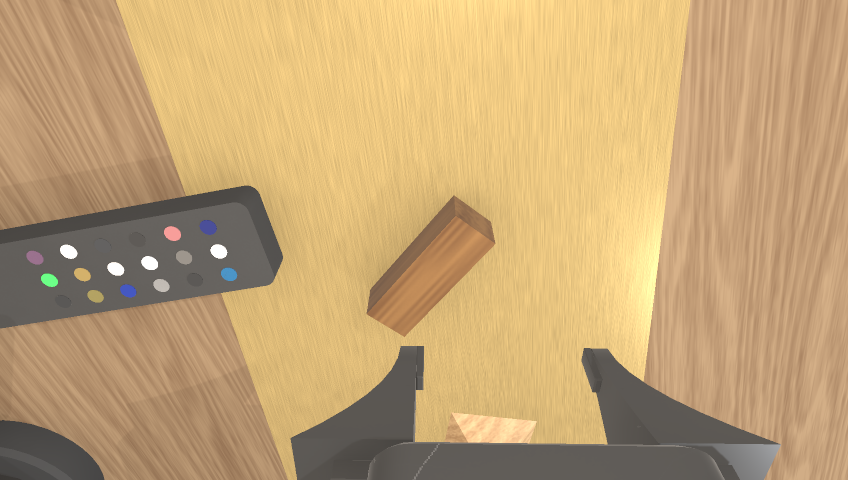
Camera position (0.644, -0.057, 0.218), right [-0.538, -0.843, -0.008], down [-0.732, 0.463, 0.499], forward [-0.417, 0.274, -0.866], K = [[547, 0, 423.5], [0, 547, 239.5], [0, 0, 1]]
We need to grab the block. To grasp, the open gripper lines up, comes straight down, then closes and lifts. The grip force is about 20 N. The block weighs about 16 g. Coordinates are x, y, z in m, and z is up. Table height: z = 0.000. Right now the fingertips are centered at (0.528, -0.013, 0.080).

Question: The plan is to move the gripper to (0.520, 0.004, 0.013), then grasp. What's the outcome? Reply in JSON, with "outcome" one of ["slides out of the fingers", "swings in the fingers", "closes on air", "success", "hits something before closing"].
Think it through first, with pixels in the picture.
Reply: Open fingertips: (402, 276) and (518, 278)
Their height above the table: 0.013 m
Way in: a finger hits the block at (397, 279).
Answer: {"outcome": "hits something before closing"}

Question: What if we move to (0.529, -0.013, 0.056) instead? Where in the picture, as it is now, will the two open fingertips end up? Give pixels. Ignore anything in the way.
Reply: (422, 304) and (564, 306)

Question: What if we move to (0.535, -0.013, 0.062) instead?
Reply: (412, 302) and (560, 304)

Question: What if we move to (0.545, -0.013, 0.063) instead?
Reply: (397, 284) and (548, 286)

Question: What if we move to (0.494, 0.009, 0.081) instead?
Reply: (422, 437) and (565, 439)

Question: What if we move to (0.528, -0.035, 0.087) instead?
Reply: (484, 336) and (653, 338)

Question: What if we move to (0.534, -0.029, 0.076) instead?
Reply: (456, 307) and (617, 309)

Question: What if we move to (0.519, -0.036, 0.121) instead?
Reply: (517, 441) and (718, 444)

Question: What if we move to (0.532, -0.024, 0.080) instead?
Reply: (446, 327) and (609, 329)
